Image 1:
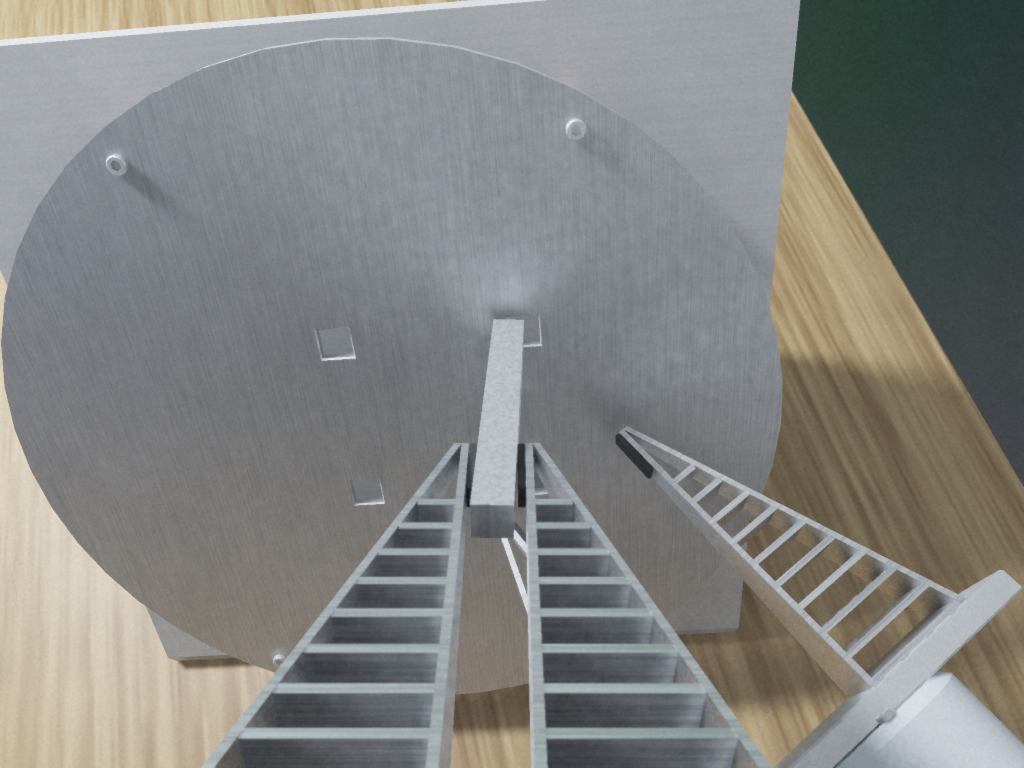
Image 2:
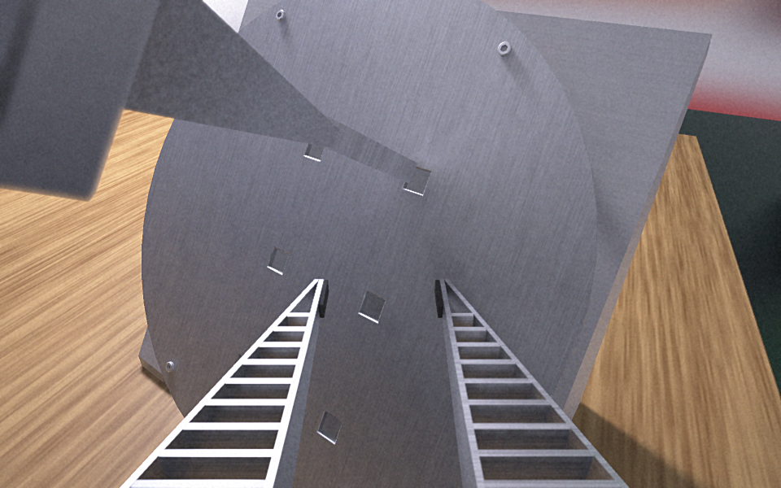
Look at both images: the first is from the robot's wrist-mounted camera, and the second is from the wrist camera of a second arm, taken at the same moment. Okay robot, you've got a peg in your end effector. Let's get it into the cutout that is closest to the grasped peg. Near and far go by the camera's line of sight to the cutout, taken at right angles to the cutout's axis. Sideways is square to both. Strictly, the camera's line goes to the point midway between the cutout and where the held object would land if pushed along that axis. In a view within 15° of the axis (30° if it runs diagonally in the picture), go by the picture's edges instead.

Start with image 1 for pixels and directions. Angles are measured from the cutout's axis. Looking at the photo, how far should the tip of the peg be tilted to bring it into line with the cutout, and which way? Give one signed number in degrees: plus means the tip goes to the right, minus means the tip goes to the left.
-2°
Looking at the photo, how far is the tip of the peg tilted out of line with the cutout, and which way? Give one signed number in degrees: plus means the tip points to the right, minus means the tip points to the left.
2°
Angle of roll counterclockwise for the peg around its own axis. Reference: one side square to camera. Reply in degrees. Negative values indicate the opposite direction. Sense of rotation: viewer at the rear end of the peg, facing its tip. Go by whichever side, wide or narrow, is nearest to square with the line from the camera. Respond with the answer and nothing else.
5
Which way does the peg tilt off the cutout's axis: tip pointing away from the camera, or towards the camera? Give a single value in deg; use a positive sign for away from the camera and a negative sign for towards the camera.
0
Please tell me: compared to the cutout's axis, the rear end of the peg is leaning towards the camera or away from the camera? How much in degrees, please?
0°
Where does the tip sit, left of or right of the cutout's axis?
left
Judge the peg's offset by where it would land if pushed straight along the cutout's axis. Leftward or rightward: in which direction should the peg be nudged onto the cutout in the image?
Rightward
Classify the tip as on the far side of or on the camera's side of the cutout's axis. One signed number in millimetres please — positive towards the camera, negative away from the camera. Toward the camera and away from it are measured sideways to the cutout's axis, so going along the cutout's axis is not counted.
1.7
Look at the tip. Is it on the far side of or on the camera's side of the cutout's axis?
camera's side
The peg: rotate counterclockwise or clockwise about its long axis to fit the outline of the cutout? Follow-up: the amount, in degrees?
counterclockwise, 4°
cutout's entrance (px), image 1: (522, 331)
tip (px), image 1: (508, 333)
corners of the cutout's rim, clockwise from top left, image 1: (505, 317), (538, 315), (540, 344), (507, 346)
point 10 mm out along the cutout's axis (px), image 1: (523, 349)
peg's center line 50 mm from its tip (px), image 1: (498, 446)
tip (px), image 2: (404, 169)
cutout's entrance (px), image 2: (416, 179)
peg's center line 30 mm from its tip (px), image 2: (358, 147)
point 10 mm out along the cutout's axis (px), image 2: (404, 174)
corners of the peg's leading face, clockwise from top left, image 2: (400, 156), (417, 163), (409, 183), (392, 176)
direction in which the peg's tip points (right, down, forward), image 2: [0.50, 0.09, 0.86]
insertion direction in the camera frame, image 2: [0.47, 0.08, 0.88]
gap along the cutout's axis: 4.3 mm
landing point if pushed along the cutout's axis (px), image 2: (409, 172)
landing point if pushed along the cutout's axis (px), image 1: (508, 325)
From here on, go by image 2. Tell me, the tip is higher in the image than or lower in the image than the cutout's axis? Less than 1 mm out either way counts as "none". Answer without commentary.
higher
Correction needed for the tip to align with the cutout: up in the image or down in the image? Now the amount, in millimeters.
down, 1.4 mm
